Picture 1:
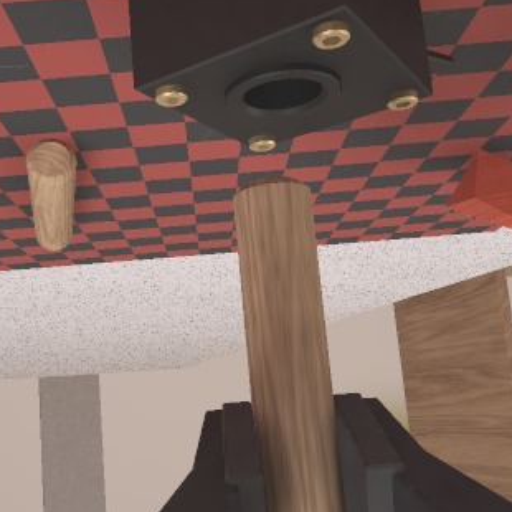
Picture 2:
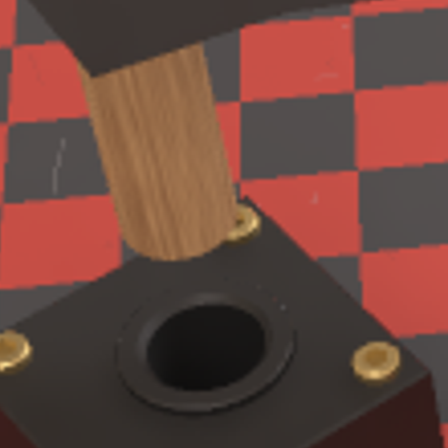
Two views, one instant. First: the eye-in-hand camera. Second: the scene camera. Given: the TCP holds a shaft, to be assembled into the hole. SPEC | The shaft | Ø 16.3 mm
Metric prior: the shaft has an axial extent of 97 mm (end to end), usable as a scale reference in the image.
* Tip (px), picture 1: (270, 186)
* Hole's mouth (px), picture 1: (282, 98)
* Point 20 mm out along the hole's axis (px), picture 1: (292, 187)
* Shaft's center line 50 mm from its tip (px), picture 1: (294, 427)
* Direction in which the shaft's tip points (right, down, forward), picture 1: [-0.08, -0.98, 0.18]
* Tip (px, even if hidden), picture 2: (181, 227)
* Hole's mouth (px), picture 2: (204, 341)
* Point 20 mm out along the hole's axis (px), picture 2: (180, 245)
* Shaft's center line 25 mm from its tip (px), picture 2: (150, 98)
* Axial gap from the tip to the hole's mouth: 19.2 mm
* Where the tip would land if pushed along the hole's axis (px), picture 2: (204, 319)
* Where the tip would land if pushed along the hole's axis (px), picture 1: (262, 100)
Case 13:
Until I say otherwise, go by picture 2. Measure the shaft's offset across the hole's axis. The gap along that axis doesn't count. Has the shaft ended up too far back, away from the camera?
Yes
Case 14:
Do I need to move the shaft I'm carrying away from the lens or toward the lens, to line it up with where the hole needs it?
I need to move it toward the lens.
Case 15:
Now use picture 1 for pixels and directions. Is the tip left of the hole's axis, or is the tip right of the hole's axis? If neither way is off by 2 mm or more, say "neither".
Left
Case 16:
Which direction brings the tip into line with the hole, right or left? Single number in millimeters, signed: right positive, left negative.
4.4
